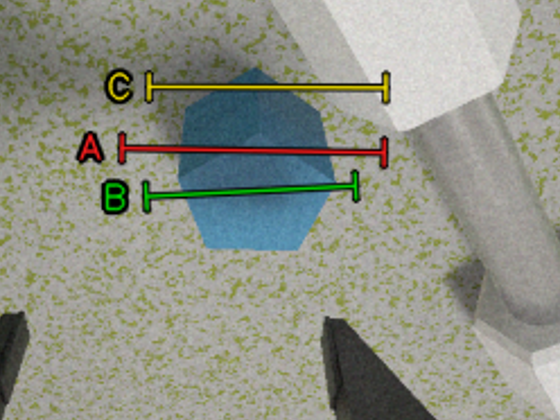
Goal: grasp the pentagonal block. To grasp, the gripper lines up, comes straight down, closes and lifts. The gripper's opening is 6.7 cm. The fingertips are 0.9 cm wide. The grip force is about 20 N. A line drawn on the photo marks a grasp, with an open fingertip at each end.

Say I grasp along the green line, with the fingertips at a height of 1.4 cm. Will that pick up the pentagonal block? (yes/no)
yes
